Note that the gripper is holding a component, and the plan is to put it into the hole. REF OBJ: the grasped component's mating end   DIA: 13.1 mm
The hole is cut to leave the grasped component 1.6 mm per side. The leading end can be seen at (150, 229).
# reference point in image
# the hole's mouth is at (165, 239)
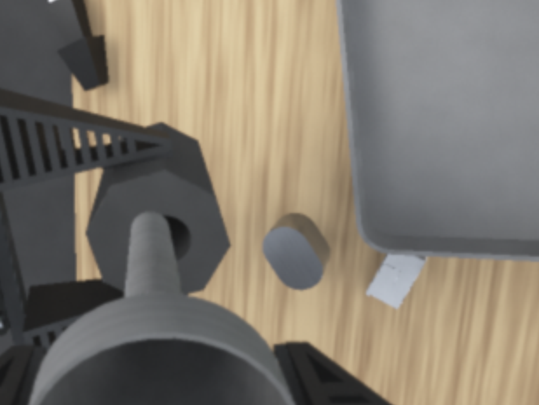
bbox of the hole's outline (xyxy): [139, 215, 191, 263]
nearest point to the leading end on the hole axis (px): (166, 266)
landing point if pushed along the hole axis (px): (150, 206)
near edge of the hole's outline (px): (164, 215)
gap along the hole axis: 16.9 mm
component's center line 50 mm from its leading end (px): (155, 337)
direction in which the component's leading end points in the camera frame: [-0.01, -0.23, 0.97]

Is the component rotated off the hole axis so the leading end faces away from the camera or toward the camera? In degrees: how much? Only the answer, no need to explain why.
0°

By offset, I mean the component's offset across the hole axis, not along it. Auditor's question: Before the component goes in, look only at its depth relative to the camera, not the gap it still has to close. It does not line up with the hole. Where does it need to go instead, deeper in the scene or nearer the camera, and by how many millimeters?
Deeper in the scene, 11.2 mm
